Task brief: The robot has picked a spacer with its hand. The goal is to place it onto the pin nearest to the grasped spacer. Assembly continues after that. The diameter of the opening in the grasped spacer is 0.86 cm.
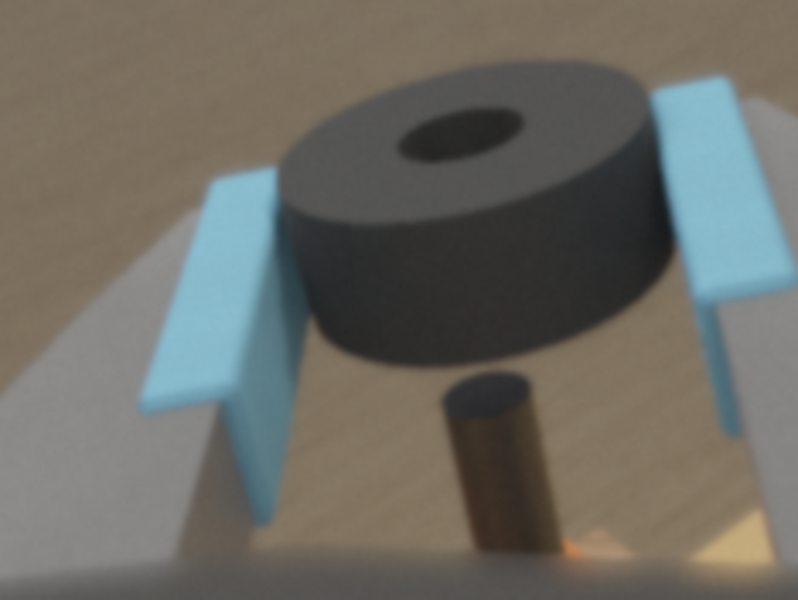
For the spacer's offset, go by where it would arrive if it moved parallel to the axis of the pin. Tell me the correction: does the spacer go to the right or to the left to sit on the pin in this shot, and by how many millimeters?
To the left, 2.2 millimeters
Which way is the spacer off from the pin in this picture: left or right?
right
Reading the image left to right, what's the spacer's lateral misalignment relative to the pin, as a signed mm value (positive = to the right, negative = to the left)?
+2.2 mm
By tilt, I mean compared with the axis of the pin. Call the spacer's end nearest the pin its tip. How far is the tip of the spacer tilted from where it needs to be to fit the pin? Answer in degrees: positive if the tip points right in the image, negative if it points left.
+2°
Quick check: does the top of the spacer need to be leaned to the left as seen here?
No.
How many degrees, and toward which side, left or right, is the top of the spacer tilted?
2 degrees, left
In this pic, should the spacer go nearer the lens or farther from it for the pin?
Nearer
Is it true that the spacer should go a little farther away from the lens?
No
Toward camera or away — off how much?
2.1 mm away from the camera.
